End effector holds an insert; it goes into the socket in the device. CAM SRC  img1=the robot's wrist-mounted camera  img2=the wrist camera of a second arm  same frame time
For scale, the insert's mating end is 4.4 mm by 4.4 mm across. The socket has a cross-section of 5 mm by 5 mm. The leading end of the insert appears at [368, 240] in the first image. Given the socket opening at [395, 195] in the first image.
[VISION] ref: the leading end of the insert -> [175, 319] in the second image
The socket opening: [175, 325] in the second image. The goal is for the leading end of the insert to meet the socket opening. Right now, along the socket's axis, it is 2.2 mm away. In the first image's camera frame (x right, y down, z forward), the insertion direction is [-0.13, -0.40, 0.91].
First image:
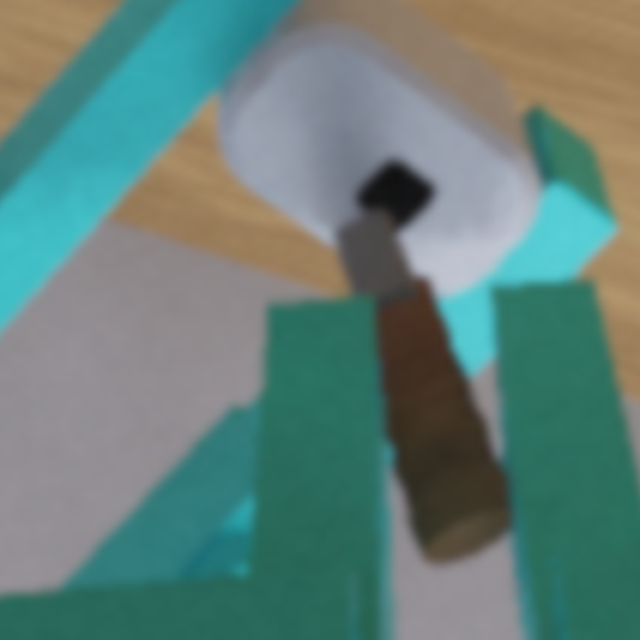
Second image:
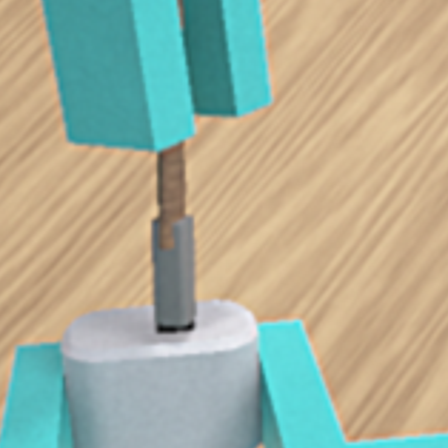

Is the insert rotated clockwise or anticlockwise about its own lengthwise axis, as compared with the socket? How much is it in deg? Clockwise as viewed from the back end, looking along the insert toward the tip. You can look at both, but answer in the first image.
clockwise, 25°
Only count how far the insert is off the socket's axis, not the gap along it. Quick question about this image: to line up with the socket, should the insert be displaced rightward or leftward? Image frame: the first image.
It should be displaced rightward.
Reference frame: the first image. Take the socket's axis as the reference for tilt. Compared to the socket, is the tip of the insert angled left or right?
Left.
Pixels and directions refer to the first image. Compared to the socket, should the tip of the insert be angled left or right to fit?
Right.
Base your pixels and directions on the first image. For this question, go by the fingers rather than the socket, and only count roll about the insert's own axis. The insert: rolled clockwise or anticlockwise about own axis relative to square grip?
anticlockwise
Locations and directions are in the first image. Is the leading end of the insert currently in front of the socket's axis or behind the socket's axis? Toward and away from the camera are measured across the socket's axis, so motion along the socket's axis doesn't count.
behind
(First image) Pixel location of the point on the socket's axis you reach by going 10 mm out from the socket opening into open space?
[406, 257]
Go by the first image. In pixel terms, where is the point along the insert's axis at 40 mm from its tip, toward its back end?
[471, 536]
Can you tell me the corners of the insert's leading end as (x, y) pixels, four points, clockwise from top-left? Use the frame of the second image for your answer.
[151, 323], [165, 312], [198, 315], [185, 327]
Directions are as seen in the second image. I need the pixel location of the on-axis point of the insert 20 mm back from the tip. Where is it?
[170, 157]
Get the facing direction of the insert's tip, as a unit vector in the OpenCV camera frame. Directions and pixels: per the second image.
[0.02, 0.97, 0.25]
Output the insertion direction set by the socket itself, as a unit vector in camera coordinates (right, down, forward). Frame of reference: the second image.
[0.07, 0.95, 0.32]
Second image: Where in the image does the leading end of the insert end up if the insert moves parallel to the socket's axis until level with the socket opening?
[176, 336]
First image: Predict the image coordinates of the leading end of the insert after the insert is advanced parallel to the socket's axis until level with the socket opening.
[366, 227]
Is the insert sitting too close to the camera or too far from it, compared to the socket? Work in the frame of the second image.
Too close
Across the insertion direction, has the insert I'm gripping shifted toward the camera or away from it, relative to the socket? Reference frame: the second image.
It has shifted toward the camera.
